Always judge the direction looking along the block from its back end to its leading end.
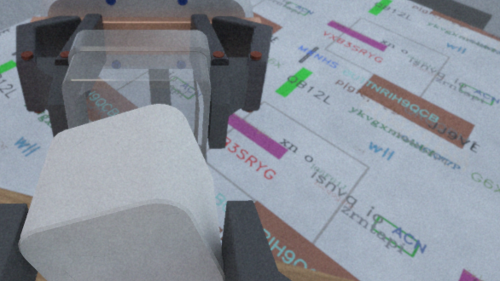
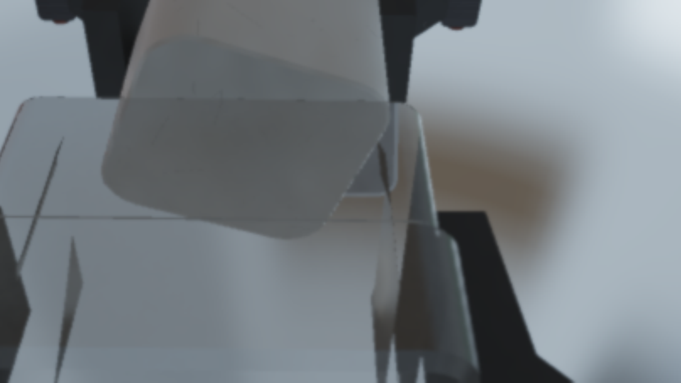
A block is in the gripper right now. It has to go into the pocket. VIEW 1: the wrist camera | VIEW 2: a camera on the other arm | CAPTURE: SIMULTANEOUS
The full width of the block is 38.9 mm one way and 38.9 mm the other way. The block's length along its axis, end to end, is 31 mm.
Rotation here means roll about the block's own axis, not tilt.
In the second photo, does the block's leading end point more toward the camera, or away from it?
toward
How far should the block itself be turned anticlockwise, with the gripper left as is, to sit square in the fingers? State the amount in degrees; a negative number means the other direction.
-20
